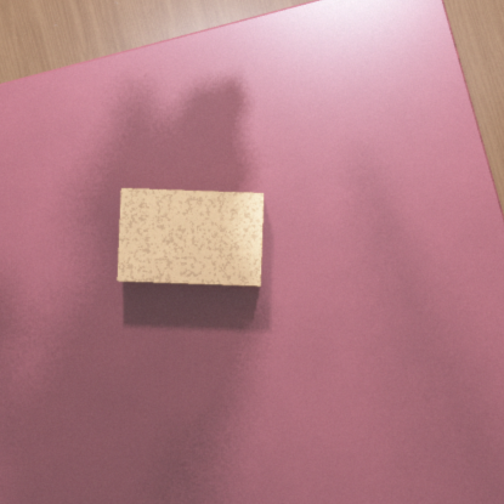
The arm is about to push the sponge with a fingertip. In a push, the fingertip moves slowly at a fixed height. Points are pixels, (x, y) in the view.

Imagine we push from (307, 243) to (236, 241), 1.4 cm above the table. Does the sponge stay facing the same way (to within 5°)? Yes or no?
Yes

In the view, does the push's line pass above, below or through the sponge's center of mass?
Through it

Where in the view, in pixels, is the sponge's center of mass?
(191, 238)
